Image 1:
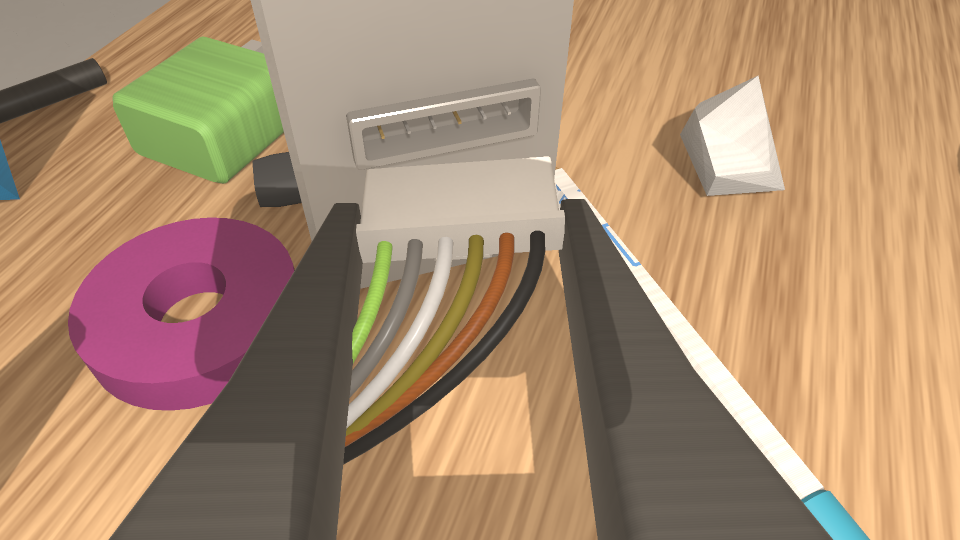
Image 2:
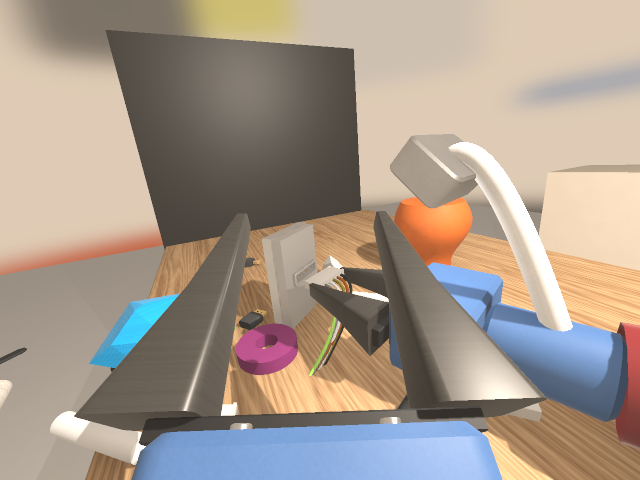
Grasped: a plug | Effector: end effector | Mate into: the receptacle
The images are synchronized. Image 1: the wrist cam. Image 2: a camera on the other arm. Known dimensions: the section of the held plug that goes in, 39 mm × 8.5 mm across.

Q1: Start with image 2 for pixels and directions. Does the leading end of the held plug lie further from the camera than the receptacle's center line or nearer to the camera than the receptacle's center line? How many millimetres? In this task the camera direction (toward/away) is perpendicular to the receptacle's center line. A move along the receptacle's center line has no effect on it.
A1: nearer, 0.9 mm

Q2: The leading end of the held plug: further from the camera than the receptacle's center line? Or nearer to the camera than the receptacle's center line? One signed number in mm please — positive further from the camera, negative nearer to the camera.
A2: -0.9

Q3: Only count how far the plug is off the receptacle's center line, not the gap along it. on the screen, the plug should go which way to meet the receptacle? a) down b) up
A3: b

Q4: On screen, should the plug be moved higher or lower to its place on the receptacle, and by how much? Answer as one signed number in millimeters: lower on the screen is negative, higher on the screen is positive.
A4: +2.8 mm

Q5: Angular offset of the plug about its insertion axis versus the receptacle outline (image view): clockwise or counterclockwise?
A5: counterclockwise

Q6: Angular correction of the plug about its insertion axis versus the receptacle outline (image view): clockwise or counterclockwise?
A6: clockwise

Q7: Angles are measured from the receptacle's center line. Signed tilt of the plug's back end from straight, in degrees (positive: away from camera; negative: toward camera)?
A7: -14°

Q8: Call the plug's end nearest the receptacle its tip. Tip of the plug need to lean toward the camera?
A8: Yes

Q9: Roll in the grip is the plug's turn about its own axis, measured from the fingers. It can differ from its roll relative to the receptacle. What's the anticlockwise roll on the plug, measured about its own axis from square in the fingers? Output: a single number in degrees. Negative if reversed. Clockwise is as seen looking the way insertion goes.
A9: 4

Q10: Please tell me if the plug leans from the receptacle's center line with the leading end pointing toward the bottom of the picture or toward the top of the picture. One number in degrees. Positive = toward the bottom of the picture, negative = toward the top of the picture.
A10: -8

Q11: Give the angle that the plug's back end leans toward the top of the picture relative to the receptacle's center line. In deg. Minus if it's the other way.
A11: -8
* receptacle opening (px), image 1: (449, 128)
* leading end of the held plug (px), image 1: (459, 177)
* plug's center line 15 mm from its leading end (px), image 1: (460, 226)
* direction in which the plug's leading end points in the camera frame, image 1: [-0.03, -0.75, 0.66]
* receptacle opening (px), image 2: (306, 272)
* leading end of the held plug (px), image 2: (317, 276)
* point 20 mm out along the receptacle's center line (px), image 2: (323, 274)
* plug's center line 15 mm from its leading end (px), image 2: (328, 280)
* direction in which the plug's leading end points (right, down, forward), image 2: [-0.72, -0.15, 0.68]
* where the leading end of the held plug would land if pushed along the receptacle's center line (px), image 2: (305, 274)
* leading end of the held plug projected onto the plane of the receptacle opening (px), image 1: (440, 138)

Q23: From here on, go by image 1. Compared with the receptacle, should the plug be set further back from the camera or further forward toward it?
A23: Further forward

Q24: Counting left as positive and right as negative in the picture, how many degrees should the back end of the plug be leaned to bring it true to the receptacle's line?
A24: -16°

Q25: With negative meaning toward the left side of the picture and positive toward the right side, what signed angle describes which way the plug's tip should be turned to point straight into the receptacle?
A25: -16°
